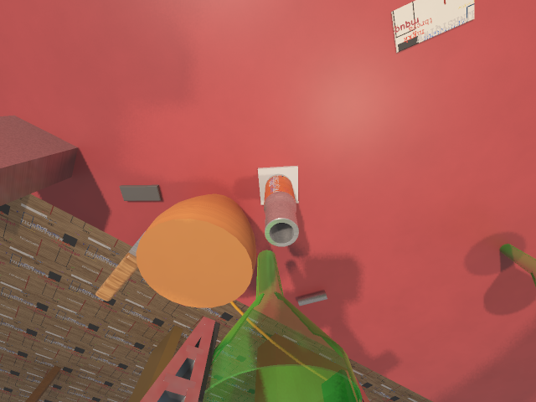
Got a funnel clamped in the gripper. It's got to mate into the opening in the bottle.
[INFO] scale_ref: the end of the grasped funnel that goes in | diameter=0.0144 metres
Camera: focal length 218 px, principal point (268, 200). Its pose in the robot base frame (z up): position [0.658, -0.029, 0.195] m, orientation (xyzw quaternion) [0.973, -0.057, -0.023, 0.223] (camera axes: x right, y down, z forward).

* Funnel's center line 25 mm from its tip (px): (269, 288)
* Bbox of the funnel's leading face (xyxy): [257, 250, 275, 264]
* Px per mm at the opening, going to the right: 1.6
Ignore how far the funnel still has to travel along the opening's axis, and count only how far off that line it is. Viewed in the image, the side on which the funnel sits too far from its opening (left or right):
Left
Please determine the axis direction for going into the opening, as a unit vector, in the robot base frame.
[0.00, 0.00, -1.00]
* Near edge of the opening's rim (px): (281, 222)
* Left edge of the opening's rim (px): (269, 233)
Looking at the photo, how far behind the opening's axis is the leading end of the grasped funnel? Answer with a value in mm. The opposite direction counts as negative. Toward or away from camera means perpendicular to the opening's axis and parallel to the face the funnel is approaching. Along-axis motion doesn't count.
15.7
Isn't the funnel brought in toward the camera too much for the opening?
No
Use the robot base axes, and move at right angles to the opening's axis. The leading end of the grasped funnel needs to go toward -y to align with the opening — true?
No
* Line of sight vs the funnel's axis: 40 degrees
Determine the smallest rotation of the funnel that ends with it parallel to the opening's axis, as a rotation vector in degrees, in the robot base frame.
[0, -4, 0]
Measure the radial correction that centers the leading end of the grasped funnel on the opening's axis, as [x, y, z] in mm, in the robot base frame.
[11.1, 14.6, 0.0]
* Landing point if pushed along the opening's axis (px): (266, 253)
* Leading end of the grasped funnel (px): (266, 257)
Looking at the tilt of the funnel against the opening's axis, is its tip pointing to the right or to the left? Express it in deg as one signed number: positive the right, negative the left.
-4
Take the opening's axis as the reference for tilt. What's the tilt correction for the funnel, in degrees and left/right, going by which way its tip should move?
4° right
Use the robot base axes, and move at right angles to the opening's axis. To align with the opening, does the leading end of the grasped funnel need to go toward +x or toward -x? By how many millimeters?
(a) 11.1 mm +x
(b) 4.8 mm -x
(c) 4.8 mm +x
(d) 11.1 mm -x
a
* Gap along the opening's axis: 4.0 mm
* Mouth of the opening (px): (281, 233)
